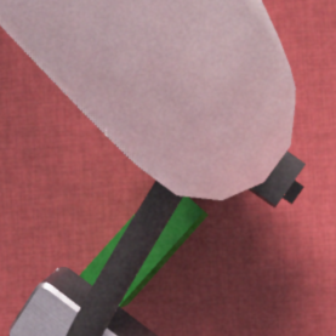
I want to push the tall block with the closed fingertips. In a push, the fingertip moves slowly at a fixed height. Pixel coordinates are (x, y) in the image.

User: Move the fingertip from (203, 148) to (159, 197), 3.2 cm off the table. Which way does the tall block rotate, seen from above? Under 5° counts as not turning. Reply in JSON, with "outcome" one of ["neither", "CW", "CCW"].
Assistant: {"outcome": "CCW"}
